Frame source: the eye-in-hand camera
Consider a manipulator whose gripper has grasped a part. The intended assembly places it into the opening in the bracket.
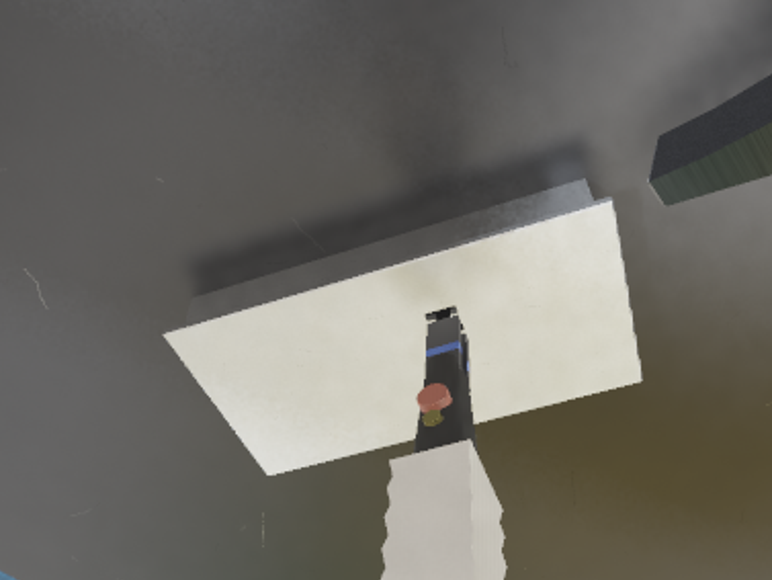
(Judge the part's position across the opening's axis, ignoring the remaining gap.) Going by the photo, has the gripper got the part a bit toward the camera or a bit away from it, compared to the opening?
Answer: A bit toward the camera, 5.7 mm.
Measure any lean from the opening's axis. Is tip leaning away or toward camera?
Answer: away
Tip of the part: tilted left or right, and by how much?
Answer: Right by 3°
